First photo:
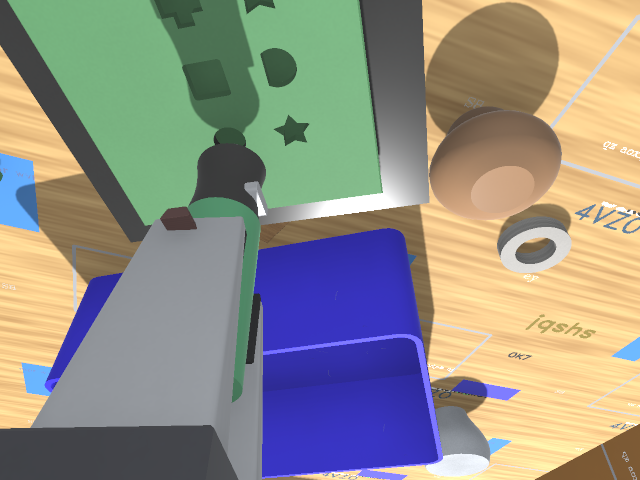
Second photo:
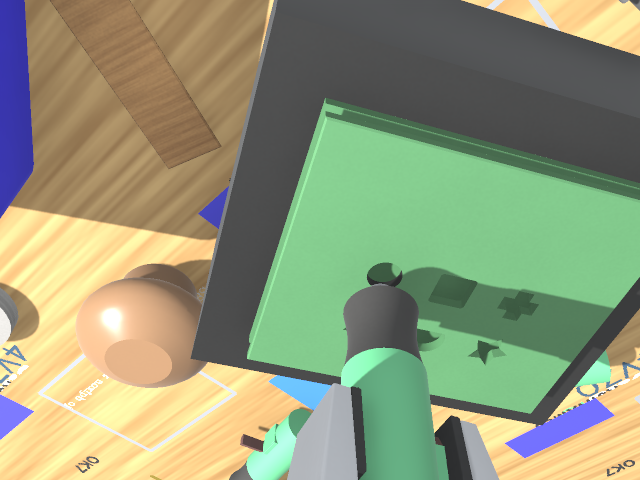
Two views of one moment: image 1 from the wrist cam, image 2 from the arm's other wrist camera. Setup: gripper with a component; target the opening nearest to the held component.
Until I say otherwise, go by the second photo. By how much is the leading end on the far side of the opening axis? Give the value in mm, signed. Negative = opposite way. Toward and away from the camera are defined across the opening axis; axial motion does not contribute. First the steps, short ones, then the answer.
The second photo: leading end at (379, 295), opening at (384, 276)
The first photo: leading end at (234, 154), opening at (229, 141)
Let g be the gap along the axis, d the offset away from the second photo's camera, and s the offset to the right in the second photo
s ≈ -1.6 mm
In the second photo it looks 4.1 mm out along the axis: 0.66 g + 0.75 d + 0.01 s = 4.1
In the first photo it looks 2.9 mm out along the axis: 0.58 g - 0.66 d - 0.48 s = 2.9
Solving: g = 5.0 mm, d = 1.1 mm
=> 1.1
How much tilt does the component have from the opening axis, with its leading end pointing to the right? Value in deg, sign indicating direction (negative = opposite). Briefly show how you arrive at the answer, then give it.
Leading end at (379, 295)
30 mm back along its center line: (385, 403)
If it were straight, that would be at (392, 405)
The difference has a component of 7.0 px to the left
At about 5.44 px/mm, that's 7.0 / 5.44 = 1.3 mm
Its tail end leans asin(1.3 / 30) = 2° that way, so its leading end points to the right
=> 2
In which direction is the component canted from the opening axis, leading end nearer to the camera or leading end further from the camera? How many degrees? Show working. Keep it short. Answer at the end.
If it were straight, the component would be seen about 43° from end-on
It's seen about 42° from end-on
Its tail end leans 43 - 42 = 1° nearer to the camera, so its leading end points further from the camera
=> Further, 1°
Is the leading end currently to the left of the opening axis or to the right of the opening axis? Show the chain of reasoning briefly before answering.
Leading end at (379, 295), opening at (384, 276)
Gap along the axis ≈ 4.9 mm
Pushed straight in, it lands at (378, 280)
Its miss has a component of 6.8 px to the left
Scale that way ≈ 4.4 px/mm
Offset = 6.8 / 4.4 = 1.5 mm
=> Left
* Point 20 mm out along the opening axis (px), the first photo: (217, 192)
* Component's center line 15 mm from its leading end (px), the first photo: (227, 196)
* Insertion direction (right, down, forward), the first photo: [0.01, -0.71, 0.71]
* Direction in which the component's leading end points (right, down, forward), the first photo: [0.00, -0.74, 0.67]
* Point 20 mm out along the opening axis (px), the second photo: (392, 341)
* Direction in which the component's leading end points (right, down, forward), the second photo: [0.04, -0.59, 0.80]
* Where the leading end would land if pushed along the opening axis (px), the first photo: (237, 143)
